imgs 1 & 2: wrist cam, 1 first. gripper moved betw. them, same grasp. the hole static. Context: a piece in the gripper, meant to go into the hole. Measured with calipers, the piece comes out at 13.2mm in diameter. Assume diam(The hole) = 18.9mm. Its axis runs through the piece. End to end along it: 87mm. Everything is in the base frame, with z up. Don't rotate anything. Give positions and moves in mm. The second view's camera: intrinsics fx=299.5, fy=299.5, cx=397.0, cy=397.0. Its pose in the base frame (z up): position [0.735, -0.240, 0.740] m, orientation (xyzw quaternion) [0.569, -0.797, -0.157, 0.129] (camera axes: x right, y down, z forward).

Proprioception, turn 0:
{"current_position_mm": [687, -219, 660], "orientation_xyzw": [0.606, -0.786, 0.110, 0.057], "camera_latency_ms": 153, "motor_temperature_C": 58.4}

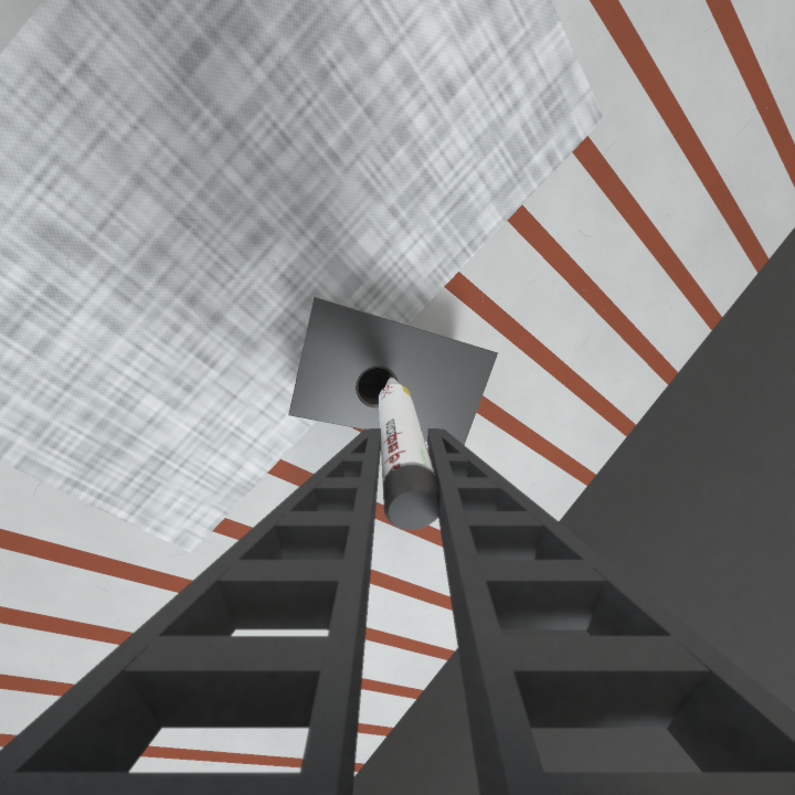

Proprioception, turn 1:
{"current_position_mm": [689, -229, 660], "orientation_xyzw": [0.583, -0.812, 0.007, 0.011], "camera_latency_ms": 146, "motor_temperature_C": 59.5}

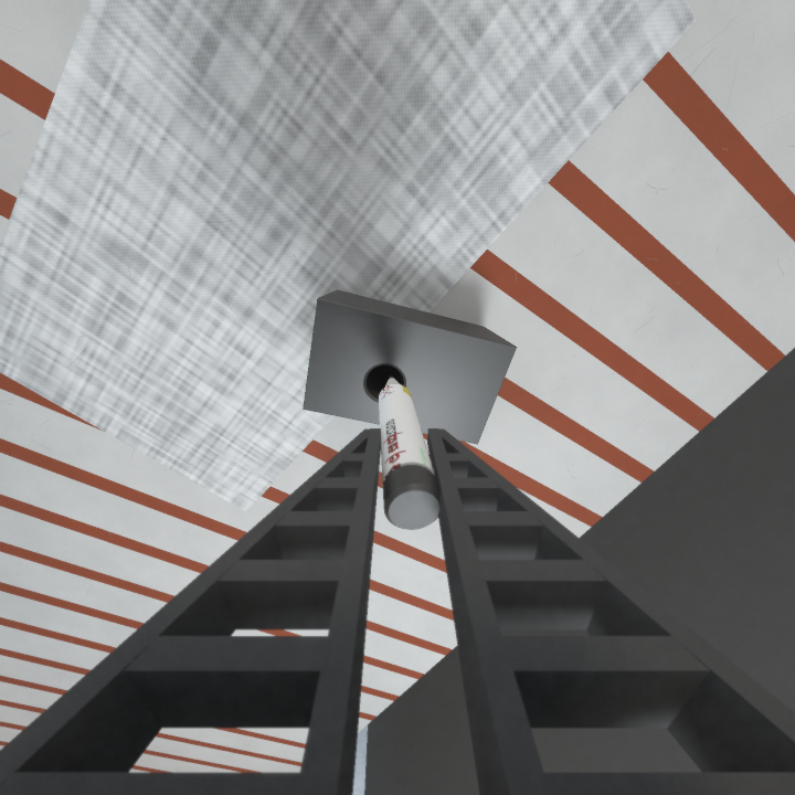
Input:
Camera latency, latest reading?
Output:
146 ms
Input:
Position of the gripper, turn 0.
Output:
[687, -219, 660]
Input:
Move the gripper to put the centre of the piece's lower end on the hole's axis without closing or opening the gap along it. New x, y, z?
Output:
[686, -225, 660]
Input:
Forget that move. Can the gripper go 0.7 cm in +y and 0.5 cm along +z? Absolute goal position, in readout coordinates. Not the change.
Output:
[689, -222, 665]
